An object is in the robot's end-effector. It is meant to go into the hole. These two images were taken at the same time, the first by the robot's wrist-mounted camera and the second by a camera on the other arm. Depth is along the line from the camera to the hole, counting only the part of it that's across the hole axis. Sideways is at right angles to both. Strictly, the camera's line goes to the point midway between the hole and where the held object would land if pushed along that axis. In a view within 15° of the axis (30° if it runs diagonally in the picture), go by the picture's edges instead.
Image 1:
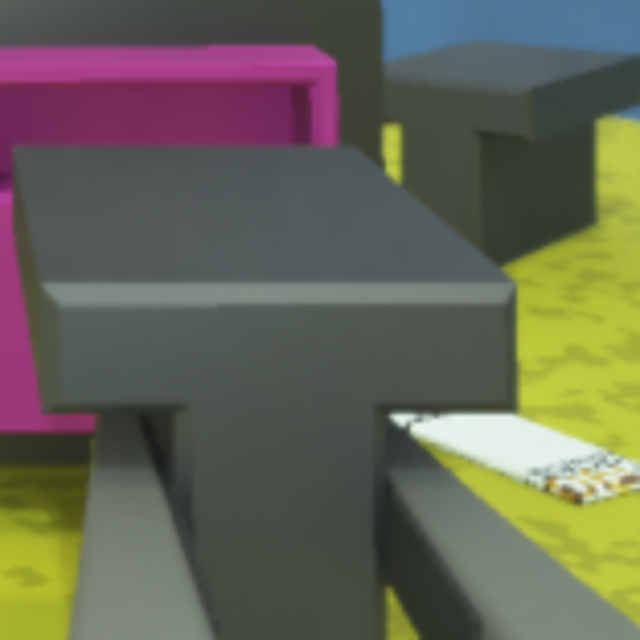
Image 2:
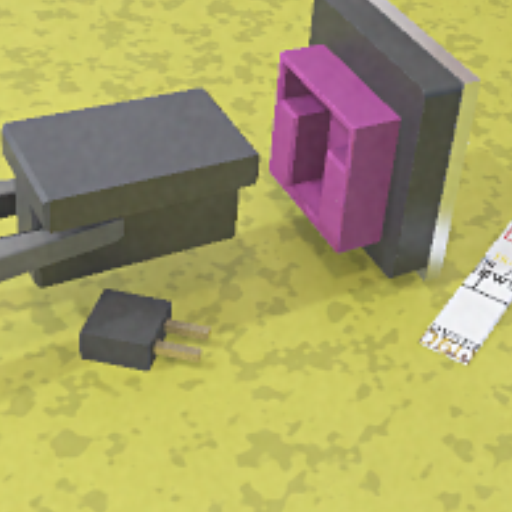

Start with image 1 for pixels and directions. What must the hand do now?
It's lined up and straight, so push it straight in.
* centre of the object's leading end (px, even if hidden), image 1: [182, 312]
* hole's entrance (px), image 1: [153, 248]
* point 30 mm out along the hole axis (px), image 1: [190, 325]
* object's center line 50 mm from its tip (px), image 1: [273, 505]
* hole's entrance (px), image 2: [307, 151]
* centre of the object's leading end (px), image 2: [229, 171]
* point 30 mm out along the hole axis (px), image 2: [208, 174]
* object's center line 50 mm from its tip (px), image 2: [40, 214]
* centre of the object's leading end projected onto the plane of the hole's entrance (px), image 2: [307, 153]
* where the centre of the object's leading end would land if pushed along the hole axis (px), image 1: [154, 252]
